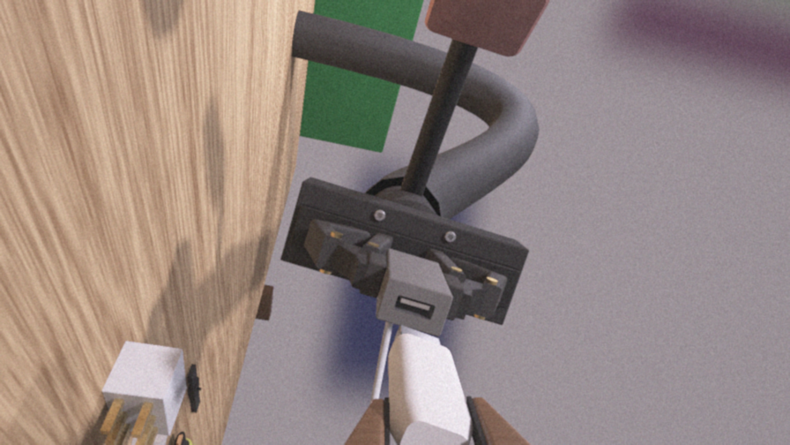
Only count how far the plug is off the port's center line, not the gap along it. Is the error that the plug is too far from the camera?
Yes
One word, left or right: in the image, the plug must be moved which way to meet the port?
right
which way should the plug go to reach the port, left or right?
right
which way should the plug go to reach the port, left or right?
right
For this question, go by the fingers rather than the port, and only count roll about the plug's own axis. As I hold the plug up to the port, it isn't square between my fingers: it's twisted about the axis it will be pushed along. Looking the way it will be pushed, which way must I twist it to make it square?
Counterclockwise
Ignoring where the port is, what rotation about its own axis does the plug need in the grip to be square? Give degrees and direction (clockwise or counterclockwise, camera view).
22° counterclockwise
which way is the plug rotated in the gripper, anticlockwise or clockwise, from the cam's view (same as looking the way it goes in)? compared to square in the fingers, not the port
clockwise
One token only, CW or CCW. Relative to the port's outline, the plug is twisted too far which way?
CW
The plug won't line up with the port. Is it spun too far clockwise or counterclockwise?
It's spun 4° too far clockwise.
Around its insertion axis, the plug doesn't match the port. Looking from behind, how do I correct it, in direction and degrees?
Counter-clockwise by 4°
